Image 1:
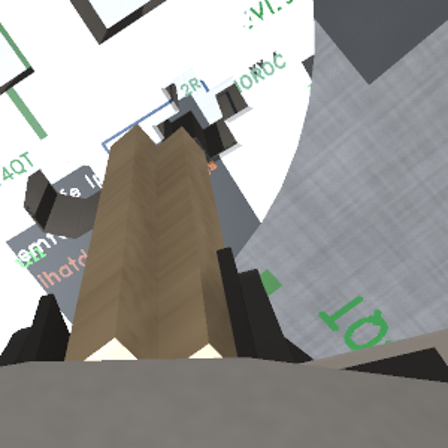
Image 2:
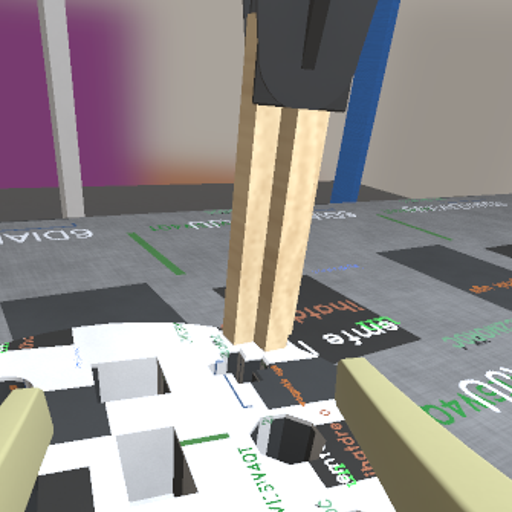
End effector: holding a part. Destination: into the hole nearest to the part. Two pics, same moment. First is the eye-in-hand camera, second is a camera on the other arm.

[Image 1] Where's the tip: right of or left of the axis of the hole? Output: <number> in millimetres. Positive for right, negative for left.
-13.6
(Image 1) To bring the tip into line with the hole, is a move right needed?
Yes
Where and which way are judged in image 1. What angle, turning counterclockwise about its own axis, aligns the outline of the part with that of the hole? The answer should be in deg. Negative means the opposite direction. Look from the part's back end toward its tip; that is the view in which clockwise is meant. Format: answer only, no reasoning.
-9
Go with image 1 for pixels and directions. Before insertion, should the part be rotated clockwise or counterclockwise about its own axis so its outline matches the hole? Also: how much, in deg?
9° clockwise
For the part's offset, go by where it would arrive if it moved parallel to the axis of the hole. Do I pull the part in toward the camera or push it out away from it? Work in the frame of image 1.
Pull it in toward the camera, 5.7 mm.
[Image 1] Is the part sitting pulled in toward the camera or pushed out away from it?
Pushed out away from the camera, 5.7 mm.
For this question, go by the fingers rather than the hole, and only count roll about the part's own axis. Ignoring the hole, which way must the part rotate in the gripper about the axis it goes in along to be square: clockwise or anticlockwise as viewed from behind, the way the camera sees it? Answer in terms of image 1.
clockwise
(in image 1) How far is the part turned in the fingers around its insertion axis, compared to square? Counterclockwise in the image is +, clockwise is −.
25°
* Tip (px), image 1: (156, 169)
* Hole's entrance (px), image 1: (202, 116)
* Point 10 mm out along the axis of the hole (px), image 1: (204, 127)
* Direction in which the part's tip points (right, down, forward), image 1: [0.02, -0.40, 0.92]
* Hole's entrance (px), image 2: (238, 364)
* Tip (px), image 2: (257, 334)
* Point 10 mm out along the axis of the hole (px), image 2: (241, 343)
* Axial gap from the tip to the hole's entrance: 22.0 mm
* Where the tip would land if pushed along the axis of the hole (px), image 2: (251, 384)
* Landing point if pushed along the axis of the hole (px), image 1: (156, 143)
